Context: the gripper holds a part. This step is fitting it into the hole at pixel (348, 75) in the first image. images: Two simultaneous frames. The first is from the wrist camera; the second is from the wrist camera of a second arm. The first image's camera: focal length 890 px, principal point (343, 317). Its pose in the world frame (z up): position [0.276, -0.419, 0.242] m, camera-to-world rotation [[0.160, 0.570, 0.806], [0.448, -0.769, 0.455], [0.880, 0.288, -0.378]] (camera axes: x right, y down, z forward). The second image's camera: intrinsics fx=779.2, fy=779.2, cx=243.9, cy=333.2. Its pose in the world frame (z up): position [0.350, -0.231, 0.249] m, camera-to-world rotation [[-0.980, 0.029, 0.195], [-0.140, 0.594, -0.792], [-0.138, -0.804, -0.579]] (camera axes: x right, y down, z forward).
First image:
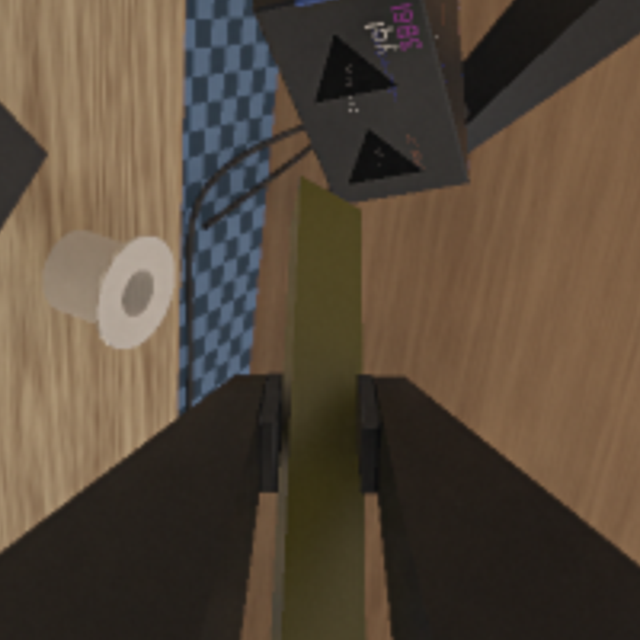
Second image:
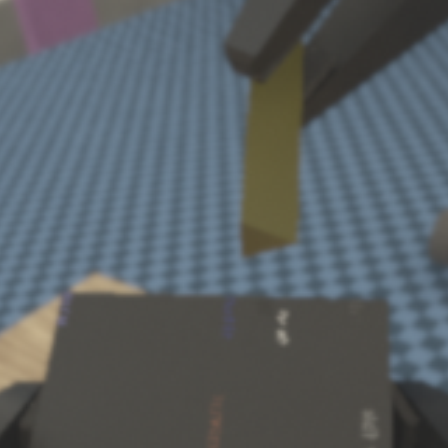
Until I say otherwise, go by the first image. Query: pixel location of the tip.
(317, 204)
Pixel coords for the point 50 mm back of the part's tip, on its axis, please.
(309, 522)
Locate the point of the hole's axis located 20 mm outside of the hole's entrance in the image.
(344, 166)
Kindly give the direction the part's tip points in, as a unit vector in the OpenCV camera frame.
[0.00, -0.82, 0.57]
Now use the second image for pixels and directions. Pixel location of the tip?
(259, 242)
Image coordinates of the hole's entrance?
(278, 343)
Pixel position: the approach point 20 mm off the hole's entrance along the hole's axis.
(283, 235)
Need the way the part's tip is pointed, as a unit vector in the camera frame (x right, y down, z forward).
[-0.05, 0.89, -0.45]
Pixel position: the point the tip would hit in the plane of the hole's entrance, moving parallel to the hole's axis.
(251, 358)
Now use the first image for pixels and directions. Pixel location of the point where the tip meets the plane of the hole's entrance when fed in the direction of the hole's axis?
(324, 102)
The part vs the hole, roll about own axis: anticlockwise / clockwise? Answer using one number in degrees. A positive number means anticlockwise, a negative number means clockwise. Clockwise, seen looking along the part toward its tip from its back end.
+4
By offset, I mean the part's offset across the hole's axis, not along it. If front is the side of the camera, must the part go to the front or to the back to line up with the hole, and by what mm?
To the front, 5.9 mm.
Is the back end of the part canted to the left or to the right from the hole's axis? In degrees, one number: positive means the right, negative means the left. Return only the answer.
+2
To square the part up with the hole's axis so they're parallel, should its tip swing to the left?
no
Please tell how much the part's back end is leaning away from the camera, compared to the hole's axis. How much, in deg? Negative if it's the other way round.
0
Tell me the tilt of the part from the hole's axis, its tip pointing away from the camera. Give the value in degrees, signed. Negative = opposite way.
0
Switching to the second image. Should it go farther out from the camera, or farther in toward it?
Farther in toward the camera, 5.7 mm.
